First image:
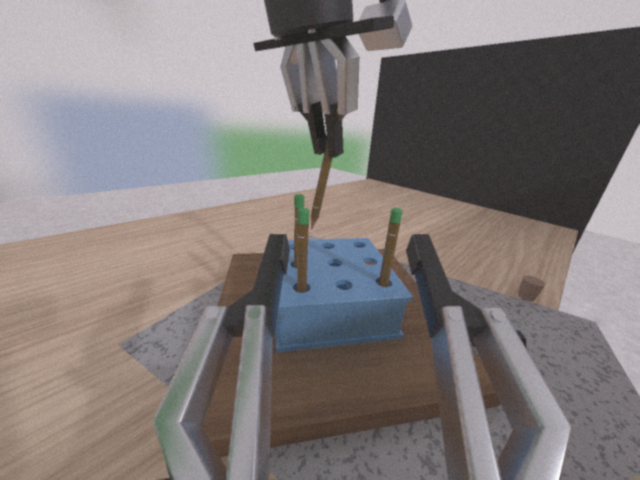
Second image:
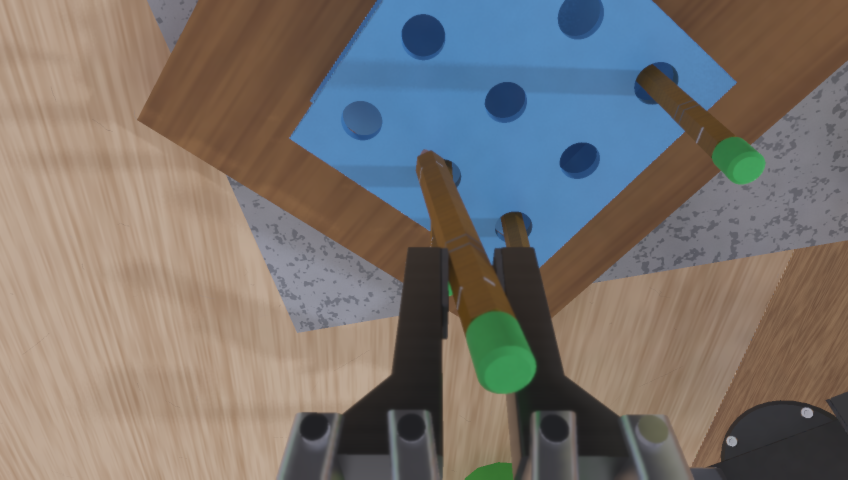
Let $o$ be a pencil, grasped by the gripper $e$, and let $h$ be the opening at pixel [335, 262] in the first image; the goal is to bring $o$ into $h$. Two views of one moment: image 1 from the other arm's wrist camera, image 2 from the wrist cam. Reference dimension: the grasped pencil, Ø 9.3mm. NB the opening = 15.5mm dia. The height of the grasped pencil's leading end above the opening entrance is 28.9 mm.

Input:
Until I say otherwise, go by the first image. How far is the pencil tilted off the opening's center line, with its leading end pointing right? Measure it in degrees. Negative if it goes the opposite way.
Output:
-10

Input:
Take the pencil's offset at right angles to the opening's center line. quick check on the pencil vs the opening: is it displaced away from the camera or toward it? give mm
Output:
away from the camera, 14.7 mm

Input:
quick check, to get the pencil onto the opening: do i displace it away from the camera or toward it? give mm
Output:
toward the camera, 14.7 mm

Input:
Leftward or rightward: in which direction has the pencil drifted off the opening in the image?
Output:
Leftward

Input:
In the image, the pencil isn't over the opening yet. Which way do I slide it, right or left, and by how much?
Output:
Right, 26.4 mm
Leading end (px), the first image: x=311, y=229
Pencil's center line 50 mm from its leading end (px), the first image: x=322, y=183
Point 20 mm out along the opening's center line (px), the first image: x=336, y=245
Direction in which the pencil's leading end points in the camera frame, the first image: [-0.23, 0.89, 0.40]
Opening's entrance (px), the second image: x=505, y=102
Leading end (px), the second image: x=424, y=150
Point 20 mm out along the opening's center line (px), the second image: x=512, y=122
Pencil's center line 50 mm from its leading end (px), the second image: x=445, y=208
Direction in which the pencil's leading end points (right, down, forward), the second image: [-0.11, -0.44, 0.89]
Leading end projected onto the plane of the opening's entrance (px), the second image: x=425, y=119
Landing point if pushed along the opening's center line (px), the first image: x=310, y=254

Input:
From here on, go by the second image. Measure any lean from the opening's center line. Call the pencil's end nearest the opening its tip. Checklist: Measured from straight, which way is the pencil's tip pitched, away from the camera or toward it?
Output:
The tip is pitched 5° away from the camera.

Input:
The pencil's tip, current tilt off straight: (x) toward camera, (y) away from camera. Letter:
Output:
y
